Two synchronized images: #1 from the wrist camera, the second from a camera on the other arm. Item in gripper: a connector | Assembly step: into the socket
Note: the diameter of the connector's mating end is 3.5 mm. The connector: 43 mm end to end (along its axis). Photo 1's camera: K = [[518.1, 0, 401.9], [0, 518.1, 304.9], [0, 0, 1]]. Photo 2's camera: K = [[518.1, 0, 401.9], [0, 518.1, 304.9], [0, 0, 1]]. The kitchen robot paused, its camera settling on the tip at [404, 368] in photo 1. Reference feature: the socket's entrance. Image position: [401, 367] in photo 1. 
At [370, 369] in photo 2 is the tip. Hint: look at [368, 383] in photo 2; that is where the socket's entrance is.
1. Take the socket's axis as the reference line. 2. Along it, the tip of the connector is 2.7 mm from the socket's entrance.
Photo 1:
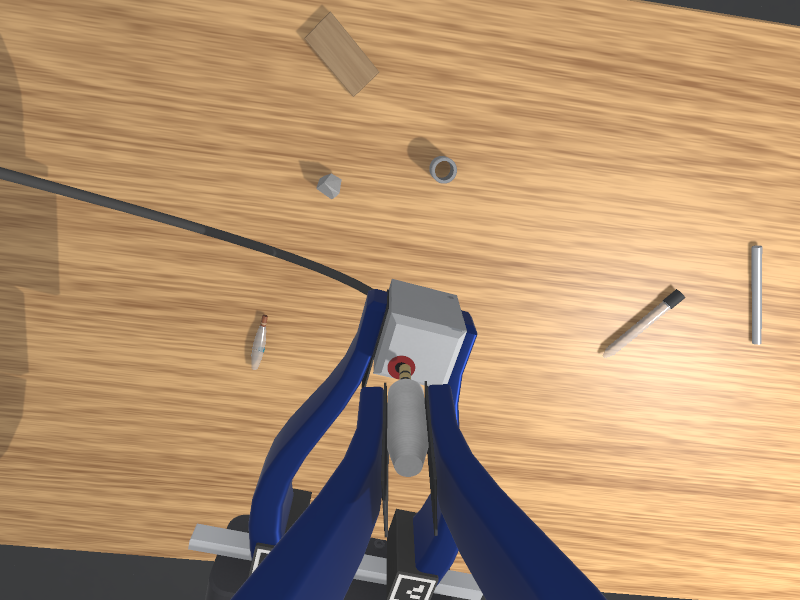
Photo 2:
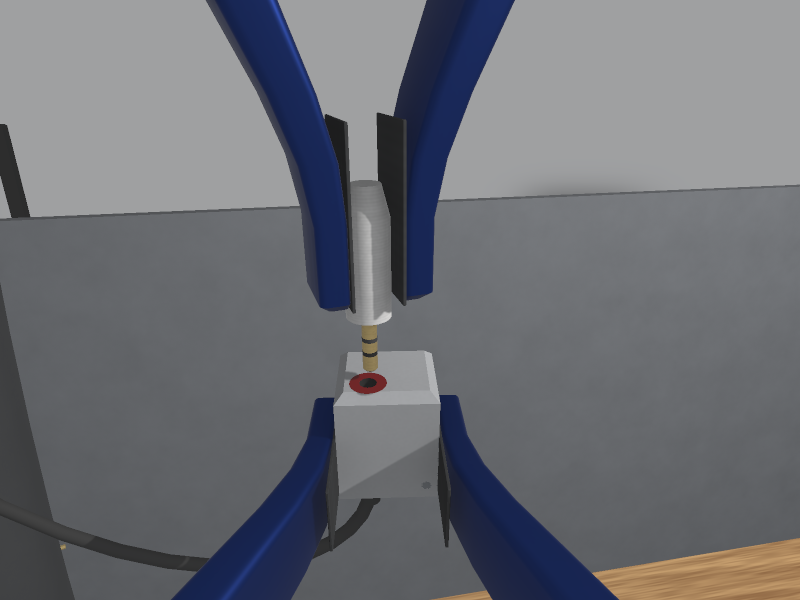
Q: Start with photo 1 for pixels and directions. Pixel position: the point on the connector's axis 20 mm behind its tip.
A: [406, 406]
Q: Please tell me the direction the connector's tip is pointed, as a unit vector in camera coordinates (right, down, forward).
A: [-0.01, -0.42, 0.91]
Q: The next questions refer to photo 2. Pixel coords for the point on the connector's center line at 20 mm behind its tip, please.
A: [368, 290]
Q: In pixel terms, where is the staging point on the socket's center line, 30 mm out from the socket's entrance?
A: [363, 261]
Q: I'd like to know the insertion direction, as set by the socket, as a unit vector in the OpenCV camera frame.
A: [0.00, 0.91, 0.42]
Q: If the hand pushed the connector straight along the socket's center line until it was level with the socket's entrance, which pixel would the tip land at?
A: [370, 378]
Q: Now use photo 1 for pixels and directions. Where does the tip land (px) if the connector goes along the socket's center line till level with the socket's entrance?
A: [404, 363]
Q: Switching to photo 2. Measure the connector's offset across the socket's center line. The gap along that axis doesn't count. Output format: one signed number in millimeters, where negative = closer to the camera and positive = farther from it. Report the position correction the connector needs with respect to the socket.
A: -1.7
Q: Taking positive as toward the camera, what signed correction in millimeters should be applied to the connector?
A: +1.7 mm
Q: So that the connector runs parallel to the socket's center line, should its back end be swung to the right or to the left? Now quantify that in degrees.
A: 0.0°
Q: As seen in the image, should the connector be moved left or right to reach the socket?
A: Left
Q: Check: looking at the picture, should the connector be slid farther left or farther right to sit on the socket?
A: Farther left
